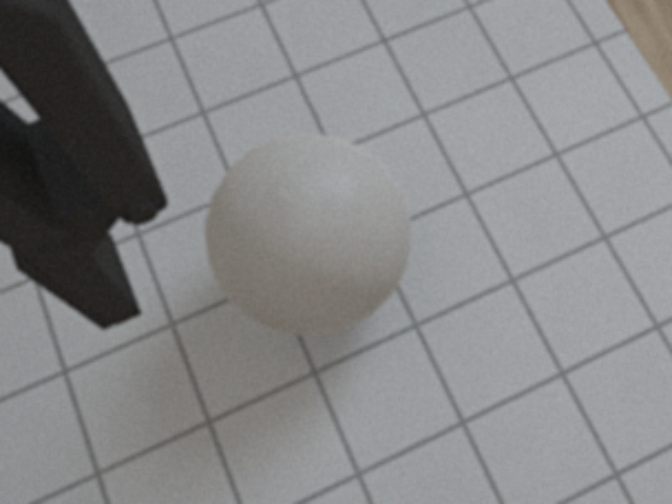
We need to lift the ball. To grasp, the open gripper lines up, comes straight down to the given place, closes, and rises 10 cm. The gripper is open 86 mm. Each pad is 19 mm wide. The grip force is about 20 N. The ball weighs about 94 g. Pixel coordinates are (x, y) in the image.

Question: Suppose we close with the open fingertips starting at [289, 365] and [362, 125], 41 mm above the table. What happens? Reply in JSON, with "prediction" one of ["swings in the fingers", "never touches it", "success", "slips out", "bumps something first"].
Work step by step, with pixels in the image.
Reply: Way in: clear.
The fingers overlap it by 26 mm from their tips.
Width at the pads: 64 mm
Once gripped, the pads press on it about 10° from head-on.
Weight: about 94 g
Center of mass: [310, 234], 8 mm horizontally from the middle of where it's gripped
The pads can hold that.
Answer: {"prediction": "success"}
